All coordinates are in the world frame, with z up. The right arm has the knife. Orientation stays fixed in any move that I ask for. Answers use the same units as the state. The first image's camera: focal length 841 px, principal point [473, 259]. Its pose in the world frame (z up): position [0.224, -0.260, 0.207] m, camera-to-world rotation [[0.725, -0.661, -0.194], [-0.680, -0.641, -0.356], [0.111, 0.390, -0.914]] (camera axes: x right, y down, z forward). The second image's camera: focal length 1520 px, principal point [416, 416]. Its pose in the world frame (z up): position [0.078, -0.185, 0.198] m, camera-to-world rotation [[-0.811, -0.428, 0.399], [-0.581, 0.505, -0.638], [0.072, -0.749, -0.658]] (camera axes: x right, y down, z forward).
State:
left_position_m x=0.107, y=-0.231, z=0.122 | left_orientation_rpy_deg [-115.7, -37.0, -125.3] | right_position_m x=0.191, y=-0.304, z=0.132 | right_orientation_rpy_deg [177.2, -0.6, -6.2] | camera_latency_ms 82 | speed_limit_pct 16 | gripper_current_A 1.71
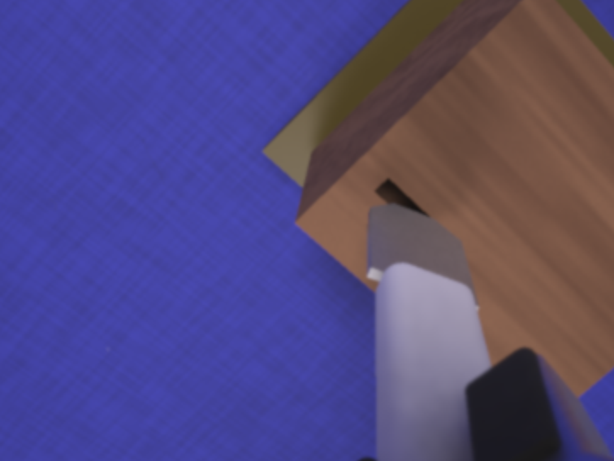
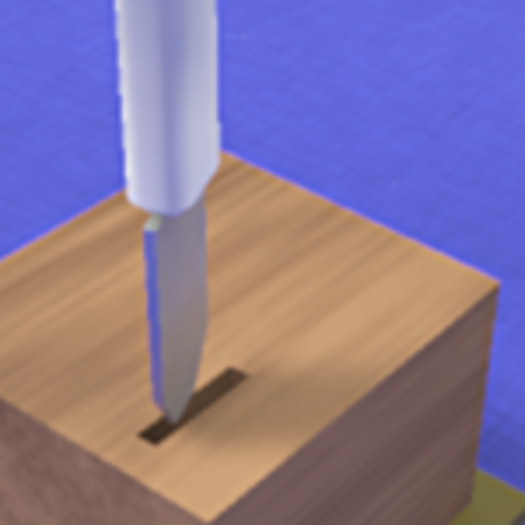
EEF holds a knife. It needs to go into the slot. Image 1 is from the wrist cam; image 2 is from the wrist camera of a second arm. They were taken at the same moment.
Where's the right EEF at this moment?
x=0.191, y=-0.304, z=0.132
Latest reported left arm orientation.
[-115.7, -37.0, -125.3]
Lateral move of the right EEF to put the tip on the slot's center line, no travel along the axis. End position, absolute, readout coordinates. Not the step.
x=0.191, y=-0.306, z=0.132
